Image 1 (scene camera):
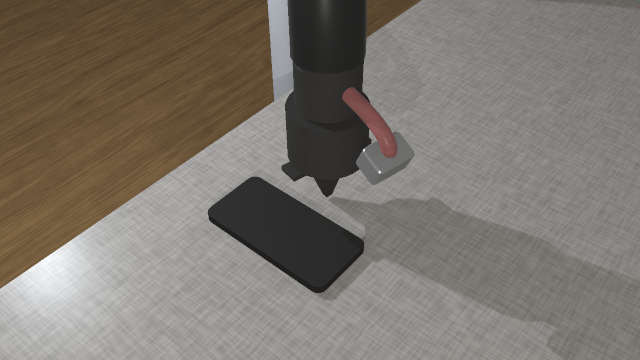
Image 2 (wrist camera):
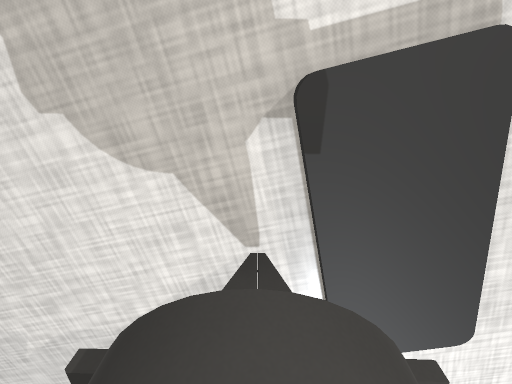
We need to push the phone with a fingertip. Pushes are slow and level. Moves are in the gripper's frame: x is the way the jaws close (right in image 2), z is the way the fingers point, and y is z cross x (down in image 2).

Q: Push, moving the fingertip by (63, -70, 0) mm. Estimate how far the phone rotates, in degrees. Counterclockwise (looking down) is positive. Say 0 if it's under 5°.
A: -33
